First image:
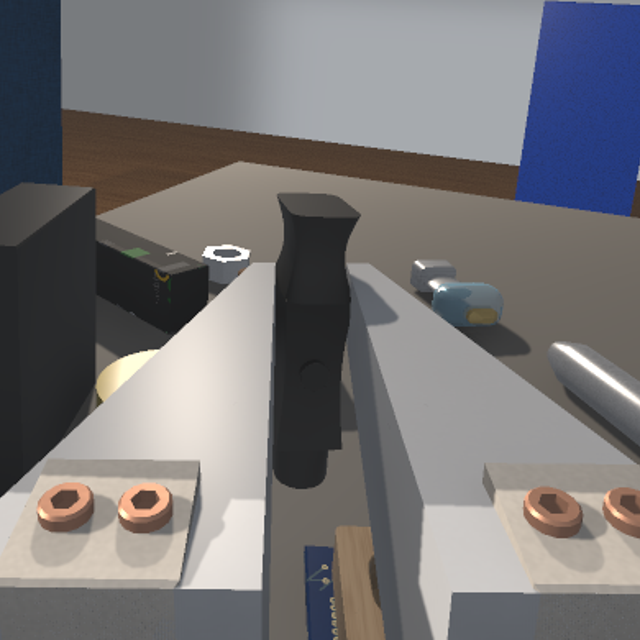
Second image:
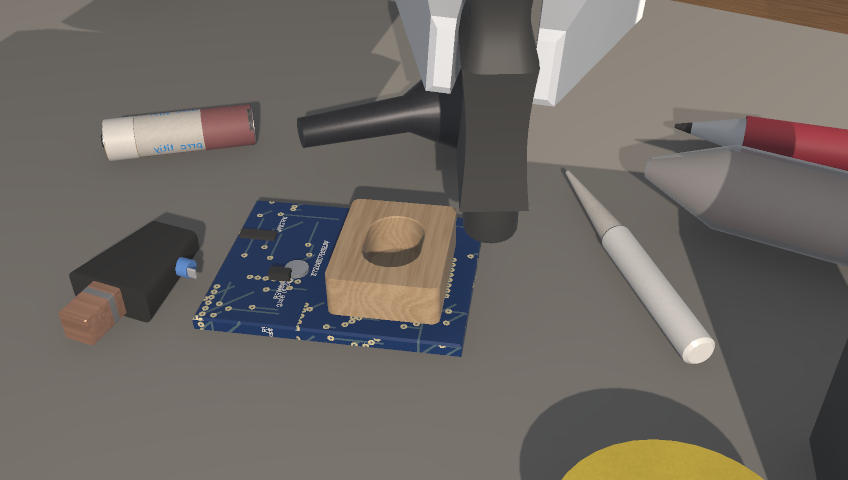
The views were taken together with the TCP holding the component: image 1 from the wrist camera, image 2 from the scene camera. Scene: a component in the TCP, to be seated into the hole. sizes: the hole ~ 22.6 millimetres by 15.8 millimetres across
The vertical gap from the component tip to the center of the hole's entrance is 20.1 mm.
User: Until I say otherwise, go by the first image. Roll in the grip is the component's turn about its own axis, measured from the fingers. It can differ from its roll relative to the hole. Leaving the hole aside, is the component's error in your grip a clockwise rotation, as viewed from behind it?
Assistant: No
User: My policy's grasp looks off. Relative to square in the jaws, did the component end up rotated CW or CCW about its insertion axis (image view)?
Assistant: CCW
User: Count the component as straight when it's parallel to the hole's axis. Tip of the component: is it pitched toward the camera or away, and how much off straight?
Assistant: Toward, 3°
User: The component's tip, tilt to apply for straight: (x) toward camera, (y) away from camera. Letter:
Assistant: y
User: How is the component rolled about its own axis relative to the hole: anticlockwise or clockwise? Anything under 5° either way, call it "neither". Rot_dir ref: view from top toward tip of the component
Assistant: anticlockwise
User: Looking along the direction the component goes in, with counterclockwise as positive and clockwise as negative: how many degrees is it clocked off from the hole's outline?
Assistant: 9°
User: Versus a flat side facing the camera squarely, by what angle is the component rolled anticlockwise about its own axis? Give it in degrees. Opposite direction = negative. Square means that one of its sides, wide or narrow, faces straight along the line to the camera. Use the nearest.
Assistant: 13
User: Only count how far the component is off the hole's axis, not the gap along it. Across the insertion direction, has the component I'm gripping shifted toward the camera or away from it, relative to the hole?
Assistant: It has shifted away from the camera.
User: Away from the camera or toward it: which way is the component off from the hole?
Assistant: away
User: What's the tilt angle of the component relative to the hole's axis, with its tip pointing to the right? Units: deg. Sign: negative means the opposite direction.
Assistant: 1
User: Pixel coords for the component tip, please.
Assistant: (296, 466)
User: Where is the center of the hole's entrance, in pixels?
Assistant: (404, 583)
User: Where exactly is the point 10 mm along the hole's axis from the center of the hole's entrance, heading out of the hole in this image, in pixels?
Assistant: (408, 548)
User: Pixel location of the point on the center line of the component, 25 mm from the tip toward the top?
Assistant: (303, 372)
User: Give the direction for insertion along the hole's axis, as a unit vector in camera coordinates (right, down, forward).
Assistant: [-0.06, 0.97, 0.24]
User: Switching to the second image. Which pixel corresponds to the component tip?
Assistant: (489, 218)
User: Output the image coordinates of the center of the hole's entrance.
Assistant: (393, 240)
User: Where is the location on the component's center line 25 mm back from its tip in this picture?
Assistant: (493, 131)
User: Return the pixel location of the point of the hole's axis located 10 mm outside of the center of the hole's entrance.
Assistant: (392, 210)
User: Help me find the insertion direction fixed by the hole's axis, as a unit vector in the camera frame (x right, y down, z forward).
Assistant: [0.00, 0.80, 0.60]
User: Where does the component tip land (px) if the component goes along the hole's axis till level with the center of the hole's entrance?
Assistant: (486, 282)
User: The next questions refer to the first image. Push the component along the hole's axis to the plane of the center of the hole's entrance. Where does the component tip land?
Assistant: (291, 535)
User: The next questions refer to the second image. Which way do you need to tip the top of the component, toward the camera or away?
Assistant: away
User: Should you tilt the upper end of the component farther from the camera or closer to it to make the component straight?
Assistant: farther
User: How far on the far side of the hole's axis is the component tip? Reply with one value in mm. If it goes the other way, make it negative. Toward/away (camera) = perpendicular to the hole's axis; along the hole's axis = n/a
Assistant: -17.4
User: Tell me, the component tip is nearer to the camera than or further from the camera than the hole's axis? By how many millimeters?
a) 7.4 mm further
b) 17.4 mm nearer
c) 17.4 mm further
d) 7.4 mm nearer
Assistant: b
